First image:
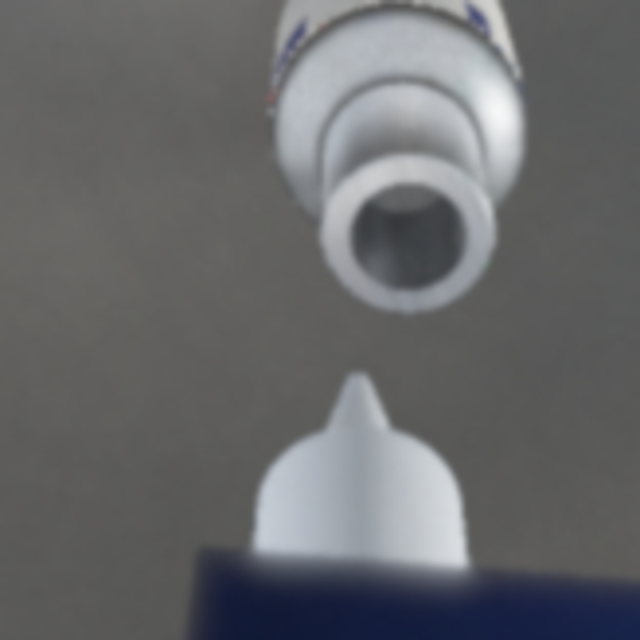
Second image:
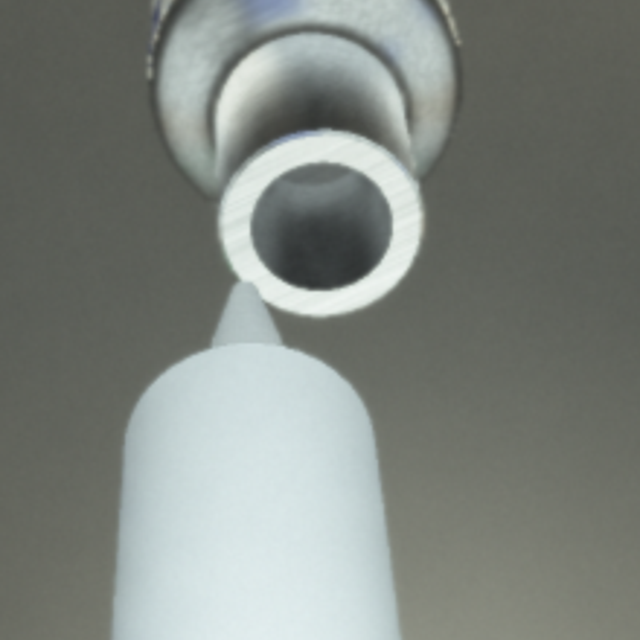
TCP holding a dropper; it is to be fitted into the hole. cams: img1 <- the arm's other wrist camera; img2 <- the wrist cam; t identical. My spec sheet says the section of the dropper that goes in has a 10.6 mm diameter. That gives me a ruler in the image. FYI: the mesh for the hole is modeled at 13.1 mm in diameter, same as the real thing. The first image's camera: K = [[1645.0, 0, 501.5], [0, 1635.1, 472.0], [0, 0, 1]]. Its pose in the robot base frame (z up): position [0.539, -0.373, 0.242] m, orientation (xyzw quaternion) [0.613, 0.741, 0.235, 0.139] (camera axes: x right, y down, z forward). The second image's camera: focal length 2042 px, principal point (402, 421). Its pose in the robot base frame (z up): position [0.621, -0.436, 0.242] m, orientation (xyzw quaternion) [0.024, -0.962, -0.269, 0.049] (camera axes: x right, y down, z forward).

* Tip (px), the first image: (357, 382)
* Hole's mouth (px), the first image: (408, 237)
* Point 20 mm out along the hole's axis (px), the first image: (415, 316)
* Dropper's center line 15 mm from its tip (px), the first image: (358, 458)
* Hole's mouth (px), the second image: (321, 227)
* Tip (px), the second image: (244, 291)
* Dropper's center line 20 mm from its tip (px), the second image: (249, 420)
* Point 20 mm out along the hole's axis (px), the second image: (333, 333)
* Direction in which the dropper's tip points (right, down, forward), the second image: [-0.08, -0.52, 0.85]
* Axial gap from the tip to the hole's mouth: 22 mm
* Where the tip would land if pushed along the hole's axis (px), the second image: (241, 179)
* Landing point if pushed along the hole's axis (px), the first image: (356, 291)
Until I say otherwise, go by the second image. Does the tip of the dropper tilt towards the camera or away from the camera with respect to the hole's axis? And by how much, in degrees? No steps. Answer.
0°
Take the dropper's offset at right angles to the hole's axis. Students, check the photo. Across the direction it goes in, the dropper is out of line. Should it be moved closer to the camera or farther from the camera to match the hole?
Farther
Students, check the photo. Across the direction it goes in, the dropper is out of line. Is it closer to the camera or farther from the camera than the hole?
Closer
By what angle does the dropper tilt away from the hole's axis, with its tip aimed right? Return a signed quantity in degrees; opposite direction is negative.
0
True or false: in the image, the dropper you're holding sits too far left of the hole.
True
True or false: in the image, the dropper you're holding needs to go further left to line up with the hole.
False
